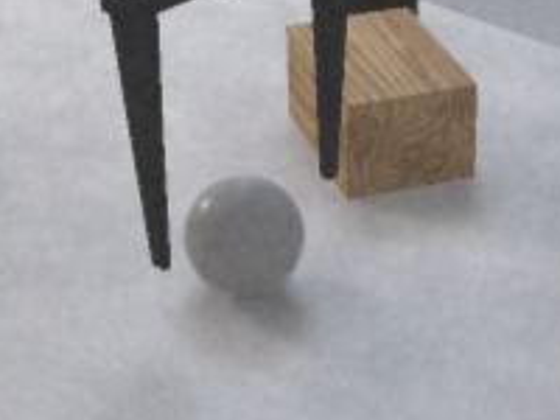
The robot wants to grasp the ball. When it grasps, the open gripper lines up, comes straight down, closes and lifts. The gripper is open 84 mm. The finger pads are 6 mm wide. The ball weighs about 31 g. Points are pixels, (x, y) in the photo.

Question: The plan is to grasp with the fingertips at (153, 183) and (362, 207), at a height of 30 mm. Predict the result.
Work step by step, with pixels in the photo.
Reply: Way in: clear.
The fingers overlap it by 10 mm from their tips.
They meet a corner or a slope.
That's too steep for friction to hold.
Answer: It slips out as the fingers close.
